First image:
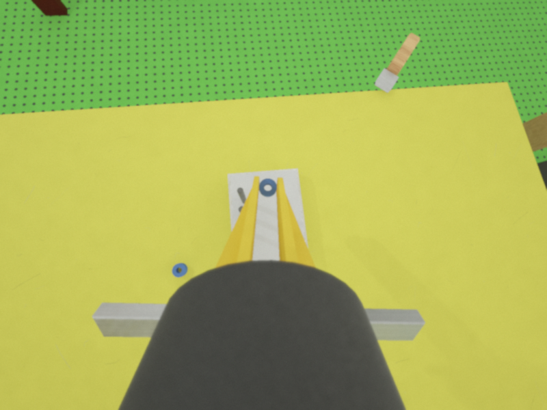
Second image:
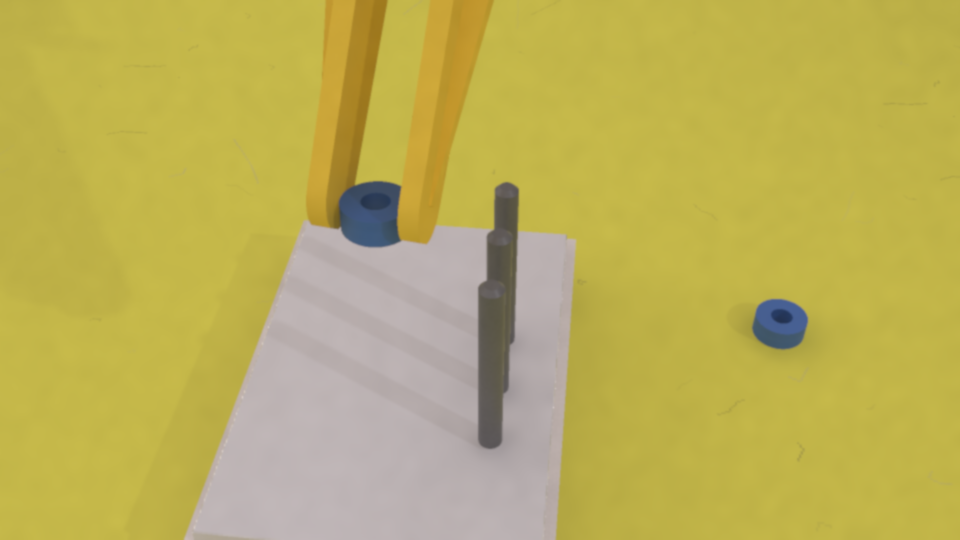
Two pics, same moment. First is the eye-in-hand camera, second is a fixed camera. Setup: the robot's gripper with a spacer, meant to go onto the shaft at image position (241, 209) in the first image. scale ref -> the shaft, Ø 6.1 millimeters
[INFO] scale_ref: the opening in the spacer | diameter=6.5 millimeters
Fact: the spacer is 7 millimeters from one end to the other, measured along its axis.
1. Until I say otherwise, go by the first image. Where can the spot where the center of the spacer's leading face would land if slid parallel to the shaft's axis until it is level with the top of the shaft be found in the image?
(267, 191)

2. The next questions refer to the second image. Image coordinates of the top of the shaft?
(499, 233)

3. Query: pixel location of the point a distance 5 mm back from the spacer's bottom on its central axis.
(376, 207)

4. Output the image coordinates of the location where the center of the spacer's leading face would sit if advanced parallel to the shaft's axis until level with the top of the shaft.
(380, 265)

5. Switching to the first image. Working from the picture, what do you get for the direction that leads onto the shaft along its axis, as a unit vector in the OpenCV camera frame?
[-0.07, 0.19, 0.98]

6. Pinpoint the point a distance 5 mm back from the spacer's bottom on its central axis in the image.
(267, 187)

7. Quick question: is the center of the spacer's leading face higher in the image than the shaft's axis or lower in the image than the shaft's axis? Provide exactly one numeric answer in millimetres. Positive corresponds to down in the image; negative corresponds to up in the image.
-17

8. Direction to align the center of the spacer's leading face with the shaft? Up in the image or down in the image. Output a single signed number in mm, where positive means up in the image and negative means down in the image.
-17

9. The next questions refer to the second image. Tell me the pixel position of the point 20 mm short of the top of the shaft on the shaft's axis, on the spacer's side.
(500, 161)

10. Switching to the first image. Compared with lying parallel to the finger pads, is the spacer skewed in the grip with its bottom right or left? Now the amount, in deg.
Unclear from this view: somewhere between 13.0° left and 19.0° right. A closer look or another angle would help.

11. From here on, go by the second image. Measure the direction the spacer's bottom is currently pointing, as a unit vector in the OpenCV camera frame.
[-0.01, 0.79, 0.62]

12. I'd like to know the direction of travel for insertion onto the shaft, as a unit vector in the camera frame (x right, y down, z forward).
[0.00, 0.75, 0.66]

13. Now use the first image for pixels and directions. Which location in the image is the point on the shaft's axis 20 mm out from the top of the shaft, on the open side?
(239, 205)

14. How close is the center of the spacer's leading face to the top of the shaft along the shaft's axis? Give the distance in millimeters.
11 mm

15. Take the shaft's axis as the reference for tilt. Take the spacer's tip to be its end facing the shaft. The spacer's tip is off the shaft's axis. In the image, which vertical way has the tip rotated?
Up

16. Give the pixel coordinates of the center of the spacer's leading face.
(267, 188)

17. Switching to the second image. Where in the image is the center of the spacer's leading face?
(377, 226)
